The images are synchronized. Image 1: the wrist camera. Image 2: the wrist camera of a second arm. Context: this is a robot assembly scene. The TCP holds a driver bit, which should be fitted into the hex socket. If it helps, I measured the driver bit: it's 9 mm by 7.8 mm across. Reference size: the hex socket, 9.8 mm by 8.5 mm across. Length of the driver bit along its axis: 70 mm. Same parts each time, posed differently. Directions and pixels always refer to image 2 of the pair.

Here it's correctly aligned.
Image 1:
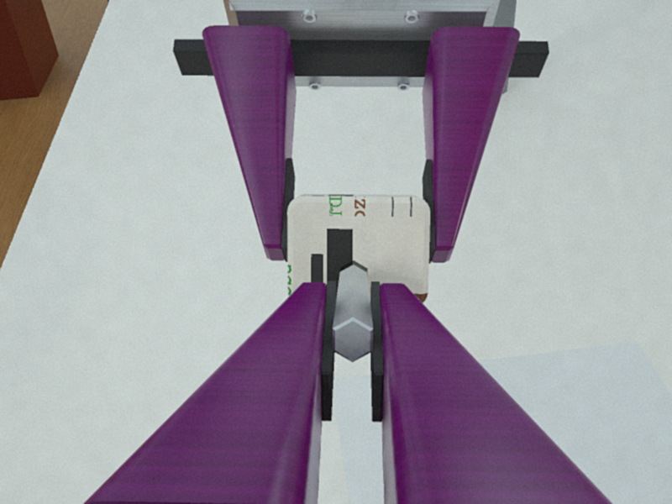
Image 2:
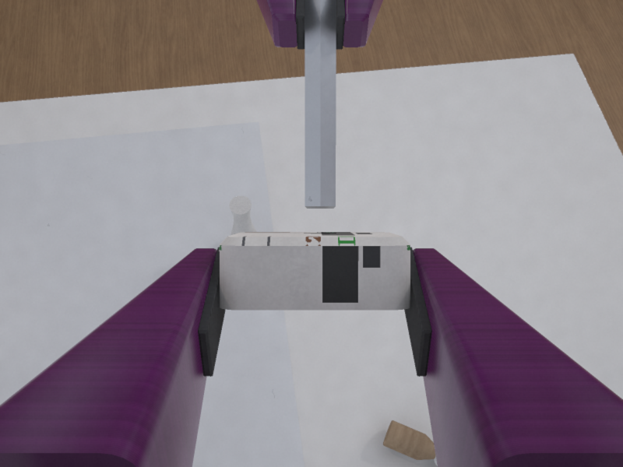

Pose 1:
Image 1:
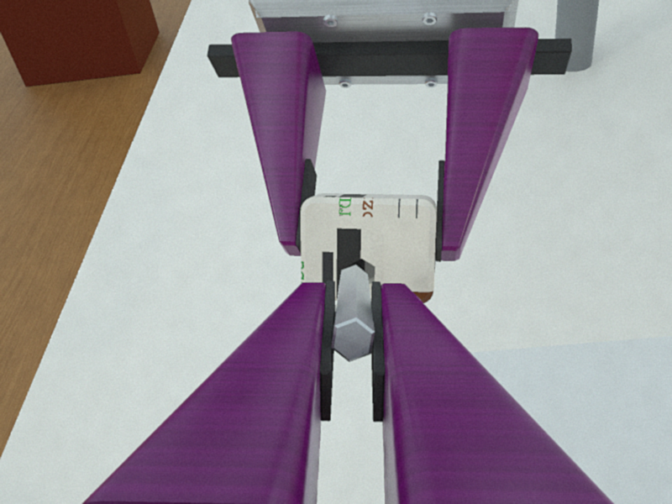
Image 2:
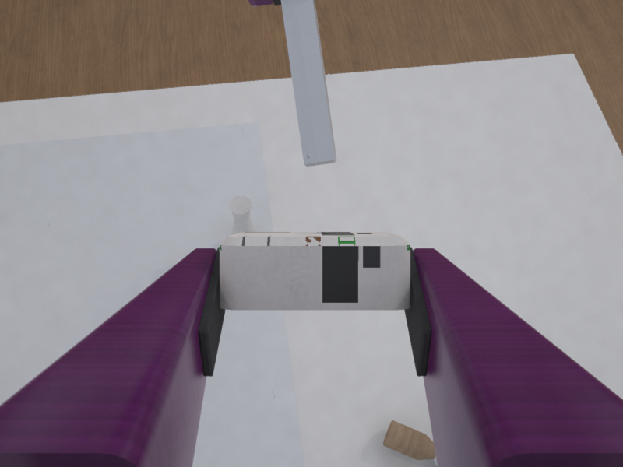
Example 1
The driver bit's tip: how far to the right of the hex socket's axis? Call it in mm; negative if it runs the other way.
+0.2
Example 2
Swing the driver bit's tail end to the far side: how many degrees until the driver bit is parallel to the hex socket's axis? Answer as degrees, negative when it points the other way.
+3
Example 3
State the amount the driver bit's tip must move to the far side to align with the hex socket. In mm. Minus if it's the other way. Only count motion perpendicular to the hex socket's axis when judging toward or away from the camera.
+1.7
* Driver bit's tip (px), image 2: (320, 164)
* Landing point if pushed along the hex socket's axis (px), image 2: (320, 233)
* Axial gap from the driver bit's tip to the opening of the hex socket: 17.5 mm
